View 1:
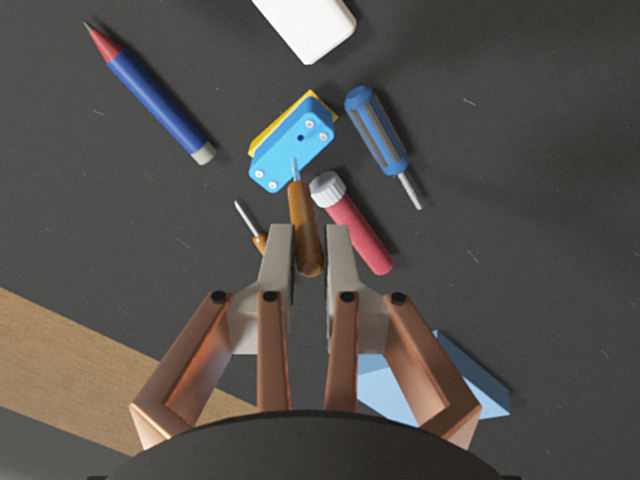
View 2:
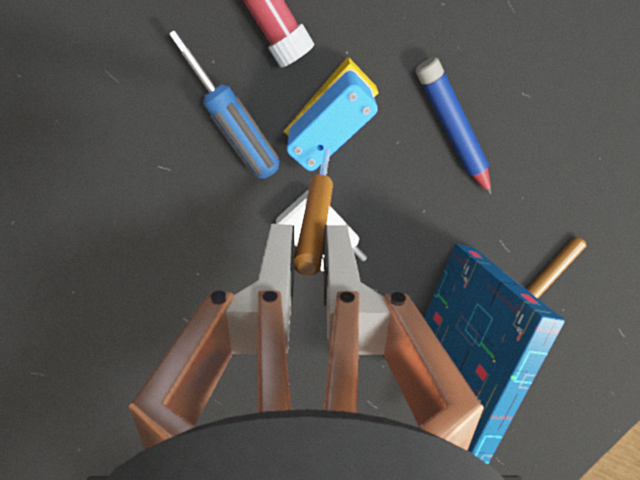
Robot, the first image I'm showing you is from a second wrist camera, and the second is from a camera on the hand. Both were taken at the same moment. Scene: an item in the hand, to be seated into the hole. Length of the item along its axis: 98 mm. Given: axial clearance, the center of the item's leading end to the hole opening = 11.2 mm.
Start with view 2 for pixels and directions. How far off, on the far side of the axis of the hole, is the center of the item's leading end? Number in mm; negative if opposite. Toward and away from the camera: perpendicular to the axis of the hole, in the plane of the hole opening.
-5.1
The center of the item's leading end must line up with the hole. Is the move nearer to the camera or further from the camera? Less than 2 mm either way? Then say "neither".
Further
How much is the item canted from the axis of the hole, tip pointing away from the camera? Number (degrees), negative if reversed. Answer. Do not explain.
-1
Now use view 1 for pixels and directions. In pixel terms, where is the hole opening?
[300, 138]
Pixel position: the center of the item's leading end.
[293, 156]
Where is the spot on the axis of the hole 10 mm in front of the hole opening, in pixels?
[300, 145]
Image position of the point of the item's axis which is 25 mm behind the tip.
[296, 177]
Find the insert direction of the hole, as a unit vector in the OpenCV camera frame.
[-0.01, -0.58, 0.81]
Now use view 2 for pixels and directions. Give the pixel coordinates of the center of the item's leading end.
[327, 147]
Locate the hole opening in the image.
[320, 147]
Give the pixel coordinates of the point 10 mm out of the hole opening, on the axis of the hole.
[320, 155]
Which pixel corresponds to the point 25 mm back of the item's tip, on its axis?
[323, 170]
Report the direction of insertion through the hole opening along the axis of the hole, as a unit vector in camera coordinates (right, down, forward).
[-0.01, -0.58, 0.81]
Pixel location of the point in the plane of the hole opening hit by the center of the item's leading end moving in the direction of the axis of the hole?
[327, 138]
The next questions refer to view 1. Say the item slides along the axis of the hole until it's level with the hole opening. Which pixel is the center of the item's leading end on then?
[294, 147]
